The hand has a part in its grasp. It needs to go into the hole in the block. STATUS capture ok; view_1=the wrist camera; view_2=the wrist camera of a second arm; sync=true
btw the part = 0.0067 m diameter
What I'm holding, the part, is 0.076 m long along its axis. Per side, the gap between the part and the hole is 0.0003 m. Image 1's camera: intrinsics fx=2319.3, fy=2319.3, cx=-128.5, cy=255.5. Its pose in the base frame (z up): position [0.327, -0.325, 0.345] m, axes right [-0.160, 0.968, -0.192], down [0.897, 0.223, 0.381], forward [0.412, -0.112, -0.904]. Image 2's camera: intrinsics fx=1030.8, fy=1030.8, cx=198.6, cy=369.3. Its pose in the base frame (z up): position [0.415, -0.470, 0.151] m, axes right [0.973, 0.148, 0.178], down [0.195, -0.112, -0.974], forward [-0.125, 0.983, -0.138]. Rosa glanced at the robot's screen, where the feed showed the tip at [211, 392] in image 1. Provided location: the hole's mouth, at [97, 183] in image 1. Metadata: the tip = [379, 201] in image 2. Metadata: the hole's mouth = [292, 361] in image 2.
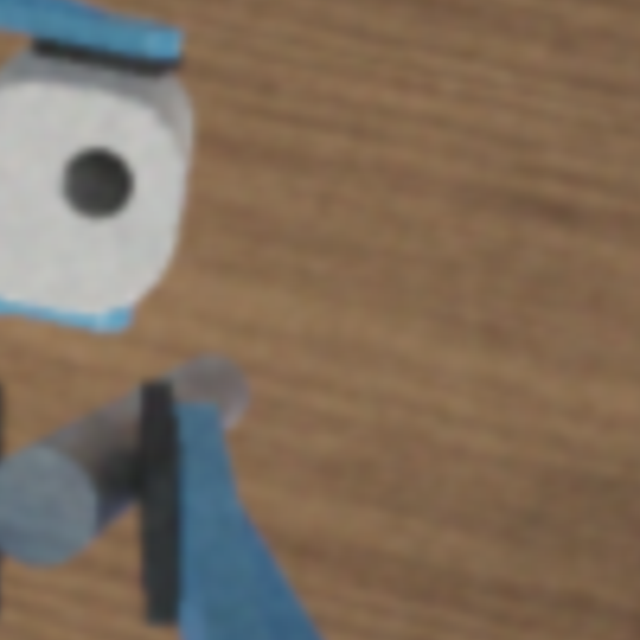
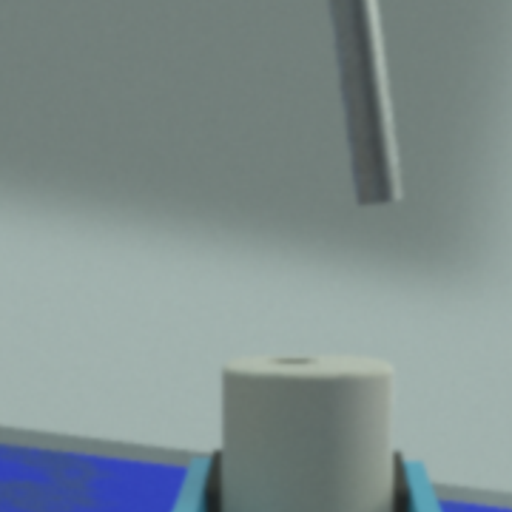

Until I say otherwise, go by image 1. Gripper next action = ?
Tilt the part's tail end 7° to the right and 10° toward the bottom of the picture, pivoting on its tip. Move the part 12 mm to the left and 14 mm toward the top of the picture. Then push it straight in.
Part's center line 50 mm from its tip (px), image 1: [116, 455]
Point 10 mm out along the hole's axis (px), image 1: [90, 202]
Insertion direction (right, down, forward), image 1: [0.16, -0.21, 0.97]
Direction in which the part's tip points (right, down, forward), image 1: [0.27, -0.03, 0.96]
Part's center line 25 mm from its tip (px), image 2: [355, 23]
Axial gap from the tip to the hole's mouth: 22 mm
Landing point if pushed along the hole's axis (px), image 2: [377, 351]
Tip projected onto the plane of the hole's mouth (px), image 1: [215, 332]
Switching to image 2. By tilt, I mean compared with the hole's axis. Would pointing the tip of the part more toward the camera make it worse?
No
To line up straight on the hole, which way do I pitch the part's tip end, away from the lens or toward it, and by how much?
Toward the lens, 8°
